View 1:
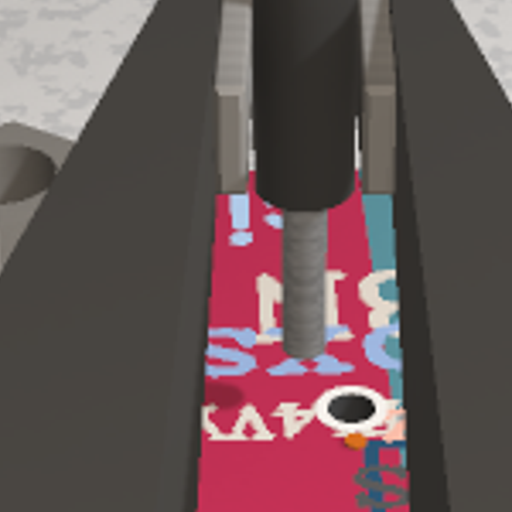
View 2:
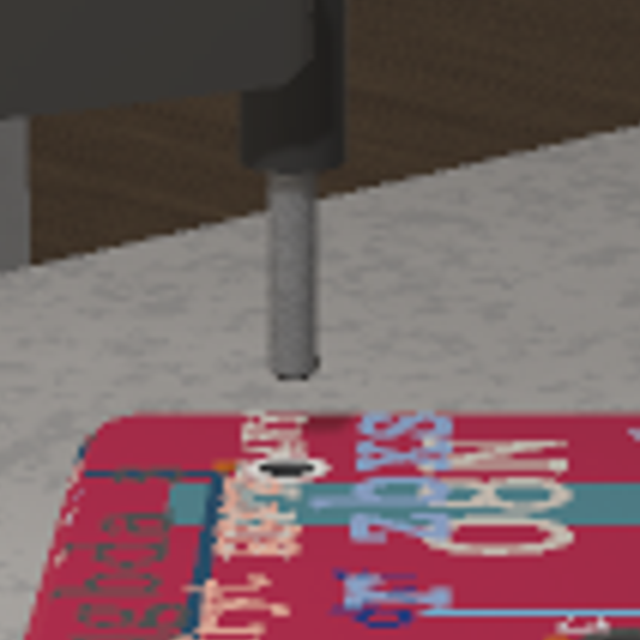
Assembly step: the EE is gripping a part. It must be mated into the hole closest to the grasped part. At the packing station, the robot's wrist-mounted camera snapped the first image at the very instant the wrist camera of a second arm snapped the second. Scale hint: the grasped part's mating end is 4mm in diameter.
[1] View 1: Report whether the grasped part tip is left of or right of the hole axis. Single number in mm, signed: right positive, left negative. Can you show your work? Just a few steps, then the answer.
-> Tip at [303, 351], hole at [351, 408]
Gap along the axis ≈ 6.5 mm
Pushed straight in, it lands at [303, 407]
Its miss has a component of 48.1 px left
Scale that way ≈ 10.73 px/mm
Offset = 48.1 / 10.73 = 4.5 mm
Final answer: -4.5
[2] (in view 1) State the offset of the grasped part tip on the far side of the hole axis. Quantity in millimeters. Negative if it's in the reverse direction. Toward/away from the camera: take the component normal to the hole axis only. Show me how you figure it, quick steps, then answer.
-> View 1: tip at [303, 351], hole at [351, 408]
View 2: tip at [294, 376], hole at [287, 468]
Let g be the gap along the axis, d the offset away from view 1's camera, and s the offset to the right in view 1
s ≈ -4.5 mm
In view 1 it looks 5.1 mm out along the axis: 0.78 g + 0.63 d + 0.01 s = 5.1
In view 2 it looks 0.6 mm across the axis (right is positive): 0.99 d - 0.11 s = 0.6
Solving: g = 6.5 mm, d = 0.1 mm
Final answer: 0.1
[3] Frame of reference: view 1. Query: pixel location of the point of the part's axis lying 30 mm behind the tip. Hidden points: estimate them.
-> [304, 62]
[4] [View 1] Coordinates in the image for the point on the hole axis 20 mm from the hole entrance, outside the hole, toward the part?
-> [355, 230]
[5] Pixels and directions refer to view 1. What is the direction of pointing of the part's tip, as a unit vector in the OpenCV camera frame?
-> [0.00, 0.91, 0.41]
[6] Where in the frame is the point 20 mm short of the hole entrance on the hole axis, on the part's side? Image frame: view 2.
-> [285, 230]
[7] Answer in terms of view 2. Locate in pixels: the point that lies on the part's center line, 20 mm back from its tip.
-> [292, 136]
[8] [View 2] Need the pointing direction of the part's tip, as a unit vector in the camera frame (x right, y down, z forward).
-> [0.03, 0.93, 0.35]
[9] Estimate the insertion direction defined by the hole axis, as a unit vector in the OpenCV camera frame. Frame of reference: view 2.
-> [0.03, 0.93, 0.35]
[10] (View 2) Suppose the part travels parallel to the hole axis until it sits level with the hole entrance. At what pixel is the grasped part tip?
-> [294, 452]
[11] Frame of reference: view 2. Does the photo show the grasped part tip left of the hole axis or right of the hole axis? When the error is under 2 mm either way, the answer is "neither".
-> neither
